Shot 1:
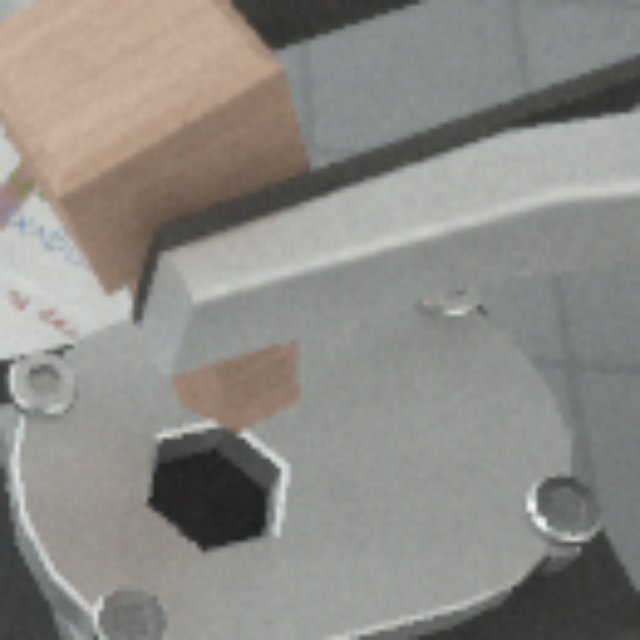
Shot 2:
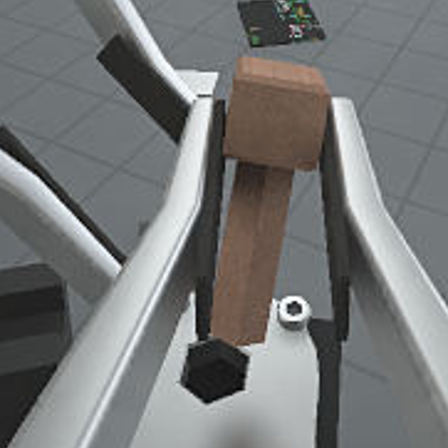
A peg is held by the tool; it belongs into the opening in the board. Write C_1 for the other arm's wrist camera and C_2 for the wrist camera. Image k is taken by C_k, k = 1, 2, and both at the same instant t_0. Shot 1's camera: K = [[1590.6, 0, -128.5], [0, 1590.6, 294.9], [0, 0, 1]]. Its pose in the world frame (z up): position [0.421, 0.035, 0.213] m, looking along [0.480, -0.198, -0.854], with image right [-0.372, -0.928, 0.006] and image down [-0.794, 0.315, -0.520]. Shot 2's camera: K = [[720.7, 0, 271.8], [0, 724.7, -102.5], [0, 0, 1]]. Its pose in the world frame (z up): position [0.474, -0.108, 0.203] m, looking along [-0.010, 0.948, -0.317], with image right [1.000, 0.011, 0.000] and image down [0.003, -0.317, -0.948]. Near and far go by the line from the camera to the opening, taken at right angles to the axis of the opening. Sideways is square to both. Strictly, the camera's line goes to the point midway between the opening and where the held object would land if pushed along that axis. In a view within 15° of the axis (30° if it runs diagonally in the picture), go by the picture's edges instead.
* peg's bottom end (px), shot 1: (240, 375)
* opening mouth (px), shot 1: (216, 484)
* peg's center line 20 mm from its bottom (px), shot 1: (189, 245)
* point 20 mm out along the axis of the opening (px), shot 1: (266, 374)
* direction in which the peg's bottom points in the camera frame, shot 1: [0.37, 0.51, 0.78]
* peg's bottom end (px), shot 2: (236, 328)
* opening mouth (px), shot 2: (214, 366)
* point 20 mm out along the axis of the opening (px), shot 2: (211, 276)
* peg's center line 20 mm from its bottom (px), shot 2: (257, 207)
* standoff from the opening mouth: 11.3 mm
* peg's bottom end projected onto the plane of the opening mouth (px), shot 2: (237, 378)
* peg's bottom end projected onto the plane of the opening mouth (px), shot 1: (214, 435)
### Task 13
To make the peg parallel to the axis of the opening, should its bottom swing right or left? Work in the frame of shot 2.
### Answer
right
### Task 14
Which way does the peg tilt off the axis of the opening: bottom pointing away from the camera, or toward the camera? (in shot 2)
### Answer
toward
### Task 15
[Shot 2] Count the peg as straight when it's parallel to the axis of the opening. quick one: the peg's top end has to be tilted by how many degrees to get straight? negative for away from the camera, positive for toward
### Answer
+19°
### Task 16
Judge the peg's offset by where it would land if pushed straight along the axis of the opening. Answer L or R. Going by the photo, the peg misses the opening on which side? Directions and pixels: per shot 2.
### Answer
R
